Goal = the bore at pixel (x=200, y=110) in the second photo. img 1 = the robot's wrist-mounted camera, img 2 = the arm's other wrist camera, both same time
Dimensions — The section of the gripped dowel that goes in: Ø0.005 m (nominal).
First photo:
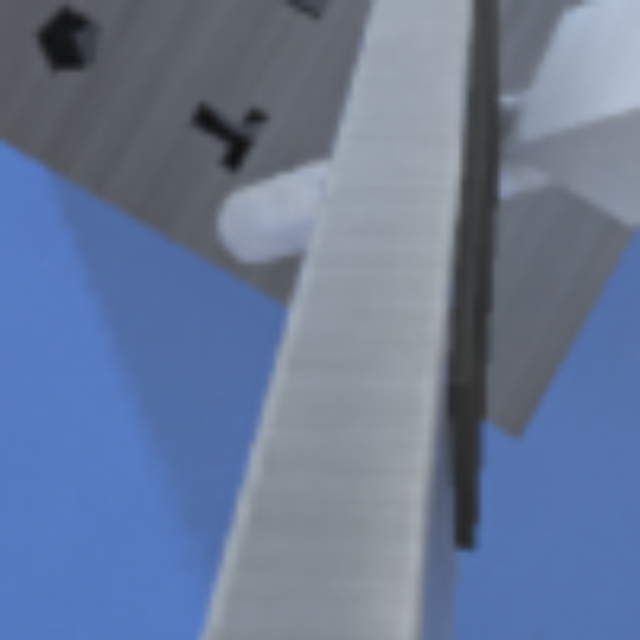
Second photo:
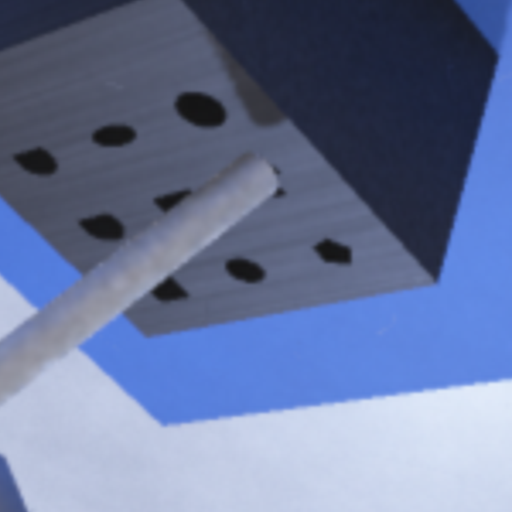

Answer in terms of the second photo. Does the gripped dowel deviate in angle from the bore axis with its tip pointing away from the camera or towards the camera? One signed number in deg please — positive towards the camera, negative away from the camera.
4

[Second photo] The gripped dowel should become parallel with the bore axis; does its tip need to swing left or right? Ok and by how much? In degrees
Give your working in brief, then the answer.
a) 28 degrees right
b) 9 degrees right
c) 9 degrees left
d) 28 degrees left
Tip at (262, 170)
30 mm back along its center line: (42, 340)
If it were straight, that would be at (174, 416)
The difference has a component of 150.5 px left
At about 10.8 px/mm, that's 150.5 / 10.8 = 13.9 mm
Its tail end leans asin(13.9 / 30) = 28° that way, so its tip points right
Final answer: d

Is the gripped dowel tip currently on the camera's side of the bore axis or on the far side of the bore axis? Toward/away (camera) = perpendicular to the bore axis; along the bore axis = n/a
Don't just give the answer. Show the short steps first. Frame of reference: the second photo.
Tip at (262, 170), bore at (200, 110)
Gap along the axis ≈ 3.7 mm
Pushed straight in, it lands at (271, 143)
Its miss has a component of 7.1 px away from the camera
Scale that way ≈ 6.04 px/mm
Offset = 7.1 / 6.04 = 1.2 mm
Final answer: far side
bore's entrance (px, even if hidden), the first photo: (379, 218)
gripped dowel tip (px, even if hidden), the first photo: (252, 225)
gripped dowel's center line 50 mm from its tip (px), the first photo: (584, 123)
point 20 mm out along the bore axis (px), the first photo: (351, 234)
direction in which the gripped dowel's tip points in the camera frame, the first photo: [-0.39, 0.22, 0.89]
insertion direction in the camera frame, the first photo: [0.06, 0.08, 1.00]
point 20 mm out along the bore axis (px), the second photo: (140, 262)
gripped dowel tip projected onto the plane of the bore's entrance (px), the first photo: (259, 222)

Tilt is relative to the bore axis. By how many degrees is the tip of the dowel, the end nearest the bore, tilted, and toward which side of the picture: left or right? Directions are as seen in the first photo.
26° to the left

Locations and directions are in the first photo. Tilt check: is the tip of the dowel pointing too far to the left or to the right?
left
